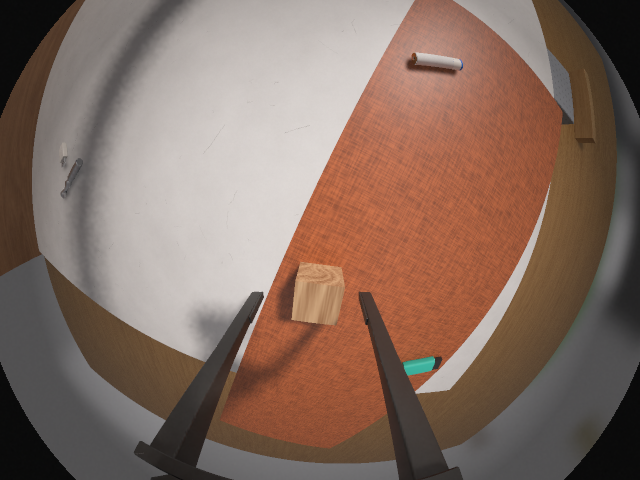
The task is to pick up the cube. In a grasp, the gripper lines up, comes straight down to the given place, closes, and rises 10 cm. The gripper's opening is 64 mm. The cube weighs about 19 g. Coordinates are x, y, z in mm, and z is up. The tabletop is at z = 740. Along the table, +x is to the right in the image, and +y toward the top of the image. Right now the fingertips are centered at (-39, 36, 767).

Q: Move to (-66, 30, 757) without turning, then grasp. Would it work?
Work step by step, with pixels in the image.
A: Open fingertips: (235, 292) and (318, 294)
Their height above the table: 17 mm
Way in: a finger hits the cube at (319, 302).
Answer: No
